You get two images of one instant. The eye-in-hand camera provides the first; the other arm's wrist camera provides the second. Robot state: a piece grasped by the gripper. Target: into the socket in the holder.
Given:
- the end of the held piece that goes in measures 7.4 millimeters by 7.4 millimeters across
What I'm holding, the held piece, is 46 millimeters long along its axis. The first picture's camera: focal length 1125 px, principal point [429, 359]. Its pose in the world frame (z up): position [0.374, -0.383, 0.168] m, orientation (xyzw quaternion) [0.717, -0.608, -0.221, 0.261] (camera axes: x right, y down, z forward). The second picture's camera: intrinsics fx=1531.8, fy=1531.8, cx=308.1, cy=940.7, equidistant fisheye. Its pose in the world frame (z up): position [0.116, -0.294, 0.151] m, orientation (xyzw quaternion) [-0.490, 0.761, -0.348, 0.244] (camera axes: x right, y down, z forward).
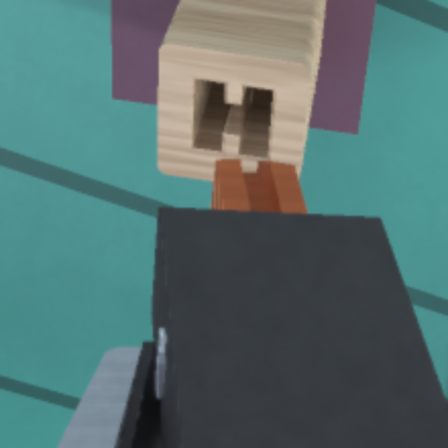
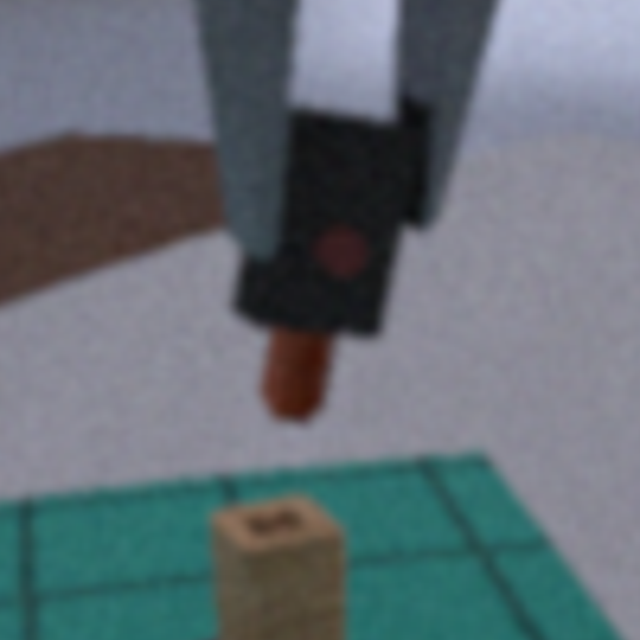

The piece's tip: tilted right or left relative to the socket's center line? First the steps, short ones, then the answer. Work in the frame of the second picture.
Tip at [287, 420]
30 mm back along its center line: [324, 222]
If it were straight, that would be at [280, 223]
The difference has a component of 45.1 px right
At about 7.18 px/mm, that's 45.1 / 7.18 = 6.3 mm
Its rear end leans asin(6.3 / 30) = 12° that way, so its tip points left
So: Left
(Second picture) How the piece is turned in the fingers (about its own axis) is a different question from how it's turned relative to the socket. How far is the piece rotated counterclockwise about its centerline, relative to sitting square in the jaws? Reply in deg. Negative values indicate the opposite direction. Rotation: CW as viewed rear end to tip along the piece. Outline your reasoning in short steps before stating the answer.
Across its tip, its midline runs from [274, 419] to [301, 421]
Square in the fingers, that would run from [275, 420] to [299, 420]
So it's rolled about 12° clockwise
So: -12
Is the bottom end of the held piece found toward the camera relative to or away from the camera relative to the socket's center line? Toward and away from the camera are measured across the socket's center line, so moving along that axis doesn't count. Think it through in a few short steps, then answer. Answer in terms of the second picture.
The second picture: tip at [287, 420], socket at [275, 521]
The first picture: tip at [247, 178], socket at [231, 121]
Let g be the gap along the axis, d the offset away from the second picture's camera, and s the offset to the right in the second picture
s ≈ 2.4 mm
In the second picture it looks 15.0 mm out along the axis: 0.91 g + 0.41 d = 15.0
In the first picture it looks 4.9 mm out along the axis: 0.49 g - 0.85 d + 0.17 s = 4.9
Solving: g = 15.0 mm, d = 3.3 mm
So: Away
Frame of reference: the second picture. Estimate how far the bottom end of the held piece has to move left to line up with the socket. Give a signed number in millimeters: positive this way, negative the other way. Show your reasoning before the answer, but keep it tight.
Tip at [287, 420], socket at [275, 521]
Gap along the axis ≈ 14.9 mm
Pushed straight in, it lands at [291, 512]
Its miss has a component of 15.8 px right
Scale that way ≈ 6.68 px/mm
Offset = 15.8 / 6.68 = 2.4 mm
So: 2.4
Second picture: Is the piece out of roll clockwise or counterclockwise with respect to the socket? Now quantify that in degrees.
Clockwise, 2 degrees
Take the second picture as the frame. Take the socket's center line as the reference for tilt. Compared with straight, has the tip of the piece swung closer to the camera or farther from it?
closer
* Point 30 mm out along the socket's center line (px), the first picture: [185, 283]
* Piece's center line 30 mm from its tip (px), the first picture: [290, 380]
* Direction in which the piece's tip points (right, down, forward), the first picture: [-0.23, -0.64, 0.73]
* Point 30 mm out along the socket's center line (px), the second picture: [267, 330]
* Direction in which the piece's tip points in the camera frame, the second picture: [-0.18, 0.82, 0.55]
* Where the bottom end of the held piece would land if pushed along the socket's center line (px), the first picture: [264, 107]
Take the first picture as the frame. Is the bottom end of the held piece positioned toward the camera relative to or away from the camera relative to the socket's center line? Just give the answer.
Toward
